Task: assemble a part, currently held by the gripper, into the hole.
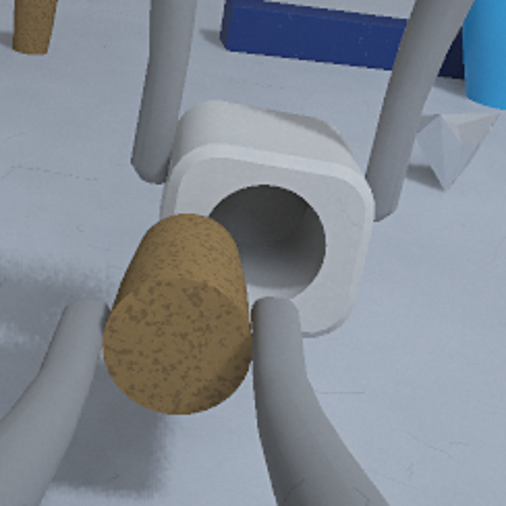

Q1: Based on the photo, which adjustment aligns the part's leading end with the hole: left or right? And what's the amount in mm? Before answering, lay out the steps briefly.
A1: Leading end at [187, 261], hole at [263, 245]
Gap along the axis ≈ 0.6 mm
Pushed straight in, it lands at [187, 260]
Its miss has a component of 75.9 px left
Scale that way ≈ 7.64 px/mm
Offset = 75.9 / 7.64 = 9.9 mm
Answer: Right, 9.9 mm

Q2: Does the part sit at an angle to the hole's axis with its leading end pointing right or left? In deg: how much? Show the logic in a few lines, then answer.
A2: Leading end at [187, 261]
20 mm back along its center line: [178, 337]
If it were straight, that would be at [185, 325]
The difference has a component of 7.8 px left
At about 8.9 px/mm, that's 7.8 / 8.9 = 0.9 mm
Its tail end leans asin(0.9 / 20) = 3° that way, so its leading end points right
Answer: Right, 3 degrees

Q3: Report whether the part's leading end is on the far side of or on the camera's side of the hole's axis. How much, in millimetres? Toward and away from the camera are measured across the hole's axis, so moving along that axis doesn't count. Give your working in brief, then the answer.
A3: Leading end at [187, 261], hole at [263, 245]
Gap along the axis ≈ 0.6 mm
Pushed straight in, it lands at [187, 260]
Its miss has a component of 9.3 px away from the camera
Scale that way ≈ 7.3 px/mm
Offset = 9.3 / 7.3 = 1.3 mm
Answer: Far side, 1.3 mm
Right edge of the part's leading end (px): [239, 259]
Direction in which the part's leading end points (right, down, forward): [0.01, -0.23, 0.97]
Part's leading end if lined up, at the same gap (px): [263, 247]
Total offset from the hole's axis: 10.0 mm
